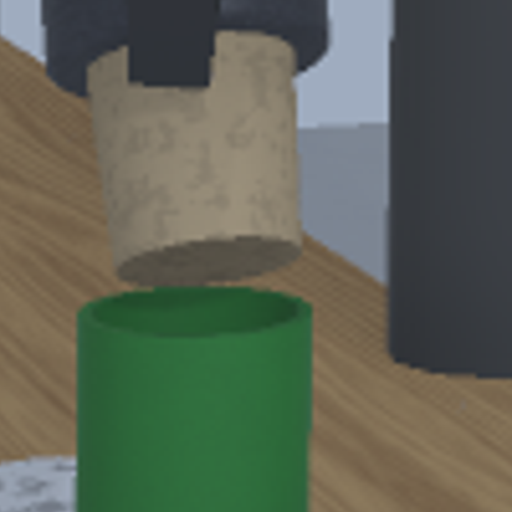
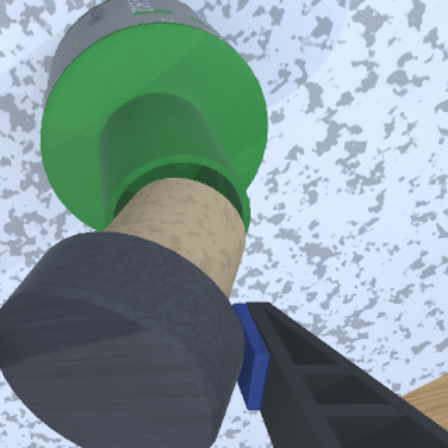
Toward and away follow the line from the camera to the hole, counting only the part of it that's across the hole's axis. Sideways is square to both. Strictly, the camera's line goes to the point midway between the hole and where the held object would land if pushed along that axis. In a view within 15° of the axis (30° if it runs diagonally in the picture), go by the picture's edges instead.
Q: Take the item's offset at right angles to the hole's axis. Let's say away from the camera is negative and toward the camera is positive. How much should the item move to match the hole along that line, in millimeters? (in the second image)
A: -1.5 mm

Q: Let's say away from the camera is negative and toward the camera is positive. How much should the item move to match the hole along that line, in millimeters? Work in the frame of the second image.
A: -1.5 mm

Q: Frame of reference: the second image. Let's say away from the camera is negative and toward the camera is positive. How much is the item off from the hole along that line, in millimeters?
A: +1.5 mm

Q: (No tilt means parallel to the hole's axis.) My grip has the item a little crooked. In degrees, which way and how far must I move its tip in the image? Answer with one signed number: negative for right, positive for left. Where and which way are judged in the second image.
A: 27°

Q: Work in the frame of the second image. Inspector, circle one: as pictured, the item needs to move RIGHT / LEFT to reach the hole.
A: Left

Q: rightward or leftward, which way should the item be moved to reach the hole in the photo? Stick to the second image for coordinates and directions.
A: leftward
